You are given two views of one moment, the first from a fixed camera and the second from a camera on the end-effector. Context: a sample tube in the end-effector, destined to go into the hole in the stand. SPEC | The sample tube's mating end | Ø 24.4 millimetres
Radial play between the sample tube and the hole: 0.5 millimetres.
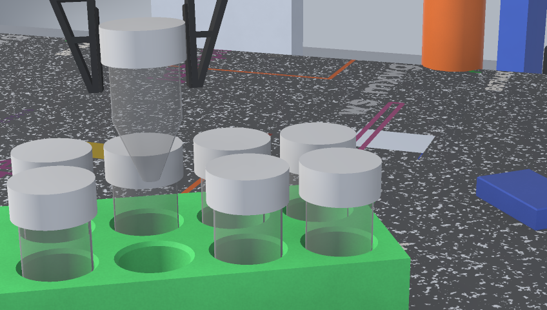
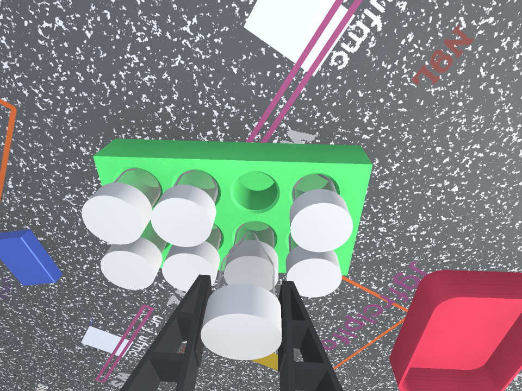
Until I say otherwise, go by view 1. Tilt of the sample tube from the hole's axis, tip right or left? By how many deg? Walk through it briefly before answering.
Tip at (150, 179)
50 mm back along its center line: (142, 39)
If it were straight, that would be at (145, 40)
The difference has a component of 2.0 px left
At about 2.96 px/mm, that's 2.0 / 2.96 = 0.7 mm
Its rear end leans asin(0.7 / 50) = 1° that way, so its tip points right
So: Right, 1°
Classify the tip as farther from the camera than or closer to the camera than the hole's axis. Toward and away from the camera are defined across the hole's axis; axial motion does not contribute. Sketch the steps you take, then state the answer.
View 1: tip at (150, 179), hole at (154, 256)
View 2: tip at (250, 236), hole at (254, 193)
Let g be the gap along the axis, d the offset away from view 1's camera, and s the offset to the right in view 1
s ≈ -0.1 mm
In view 1 it looks 27.1 mm out along the axis: 0.92 g + 0.4 d = 27.1
In view 2 it looks 22.5 mm out along the axis: 0.52 g + 0.86 d + 0.02 s = 22.5
Solving: g = 24.5 mm, d = 11.3 mm
So: Farther
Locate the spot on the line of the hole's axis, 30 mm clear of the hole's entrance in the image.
(151, 175)
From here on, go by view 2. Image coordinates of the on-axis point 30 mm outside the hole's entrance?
(251, 225)
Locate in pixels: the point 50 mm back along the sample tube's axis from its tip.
(242, 324)
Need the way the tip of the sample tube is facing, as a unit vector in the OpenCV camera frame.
[0.03, -0.55, 0.83]
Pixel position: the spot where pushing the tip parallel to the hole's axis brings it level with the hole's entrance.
(253, 209)
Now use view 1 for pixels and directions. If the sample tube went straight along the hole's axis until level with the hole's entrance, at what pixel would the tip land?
(153, 243)
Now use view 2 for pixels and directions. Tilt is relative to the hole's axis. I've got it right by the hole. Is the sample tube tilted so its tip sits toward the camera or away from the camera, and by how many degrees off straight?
Tip toward the camera, 2°
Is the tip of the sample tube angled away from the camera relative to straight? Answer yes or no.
no
